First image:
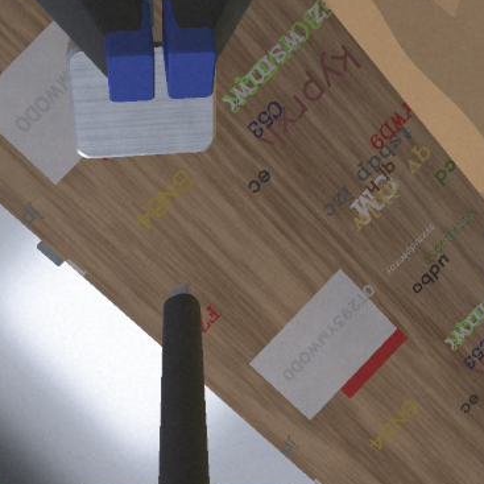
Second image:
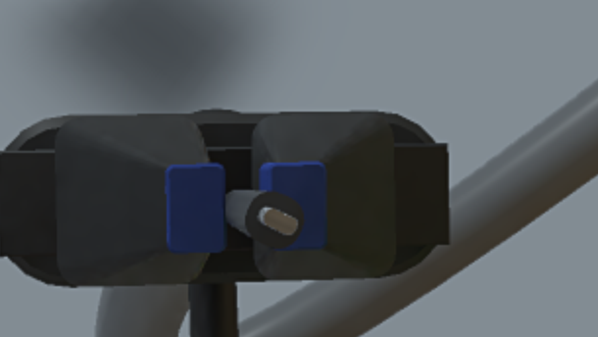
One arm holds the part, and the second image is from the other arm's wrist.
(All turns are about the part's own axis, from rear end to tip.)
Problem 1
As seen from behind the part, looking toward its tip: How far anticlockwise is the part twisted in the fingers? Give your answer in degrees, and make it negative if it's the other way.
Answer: 26

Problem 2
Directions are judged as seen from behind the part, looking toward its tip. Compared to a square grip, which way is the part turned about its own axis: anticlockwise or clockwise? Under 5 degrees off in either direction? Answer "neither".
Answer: Anticlockwise

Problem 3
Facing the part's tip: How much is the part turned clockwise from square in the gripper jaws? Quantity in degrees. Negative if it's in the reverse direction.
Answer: 26

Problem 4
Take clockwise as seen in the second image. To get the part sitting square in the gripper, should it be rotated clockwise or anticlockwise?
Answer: Anticlockwise

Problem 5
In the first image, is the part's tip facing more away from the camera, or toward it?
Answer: Away
